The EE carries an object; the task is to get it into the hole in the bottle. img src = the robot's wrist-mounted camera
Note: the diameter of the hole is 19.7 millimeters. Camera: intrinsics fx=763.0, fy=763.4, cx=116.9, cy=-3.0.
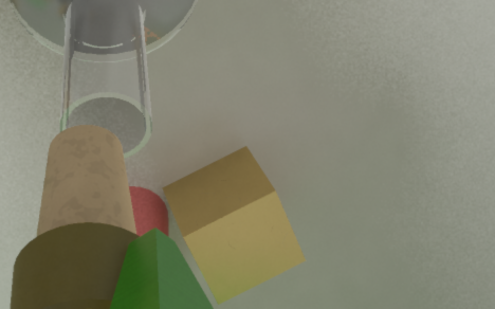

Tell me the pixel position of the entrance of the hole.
(106, 128)

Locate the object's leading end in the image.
(85, 152)

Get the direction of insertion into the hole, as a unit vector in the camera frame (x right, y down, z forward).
[-0.02, -0.55, 0.84]

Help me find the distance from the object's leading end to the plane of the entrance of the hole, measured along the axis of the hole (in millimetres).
19 mm

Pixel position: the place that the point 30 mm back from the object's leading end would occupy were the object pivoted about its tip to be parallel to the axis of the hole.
(83, 270)

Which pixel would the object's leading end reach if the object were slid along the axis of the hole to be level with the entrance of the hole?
(86, 93)

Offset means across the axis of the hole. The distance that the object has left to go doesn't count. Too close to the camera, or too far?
Too close.

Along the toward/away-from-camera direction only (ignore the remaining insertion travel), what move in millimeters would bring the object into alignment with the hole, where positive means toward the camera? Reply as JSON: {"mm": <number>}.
{"mm": -11}

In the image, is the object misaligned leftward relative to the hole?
Yes
